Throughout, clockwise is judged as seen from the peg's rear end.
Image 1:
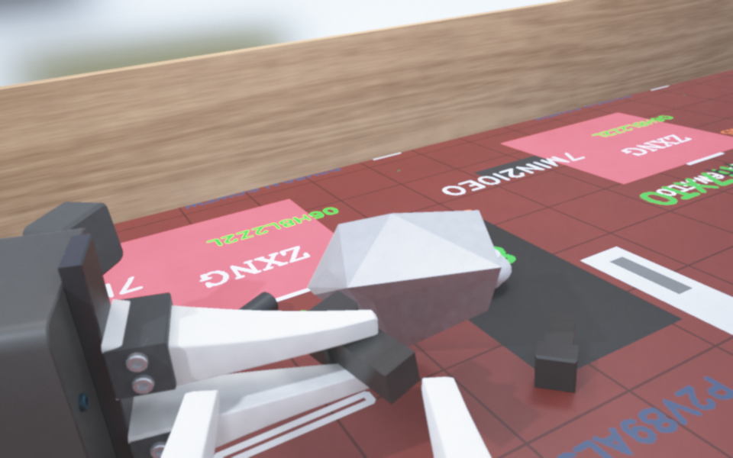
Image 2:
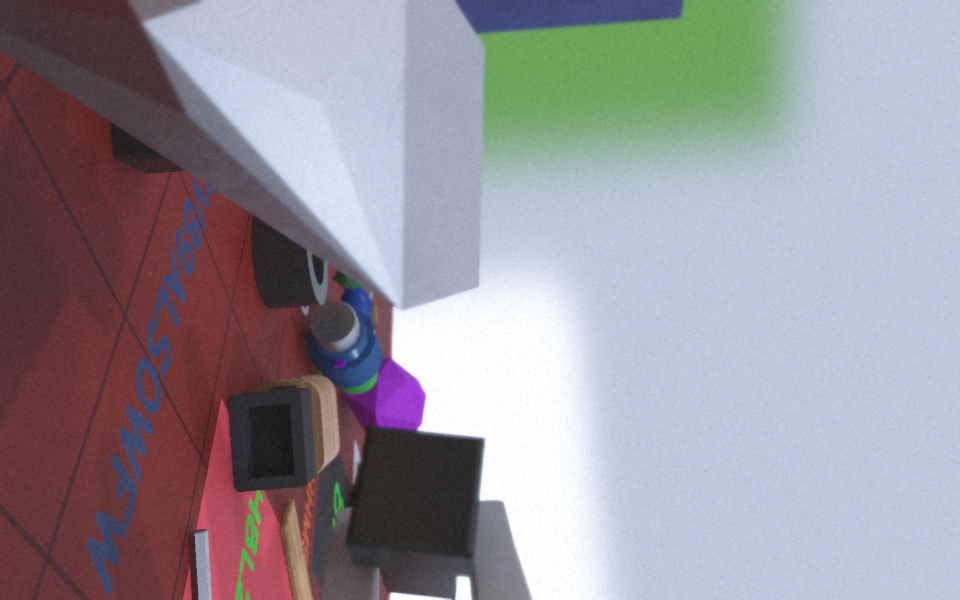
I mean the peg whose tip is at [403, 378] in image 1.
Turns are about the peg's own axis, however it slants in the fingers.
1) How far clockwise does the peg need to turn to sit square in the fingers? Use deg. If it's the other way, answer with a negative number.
-10

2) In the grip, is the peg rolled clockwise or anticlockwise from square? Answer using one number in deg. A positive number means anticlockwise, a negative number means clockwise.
-10
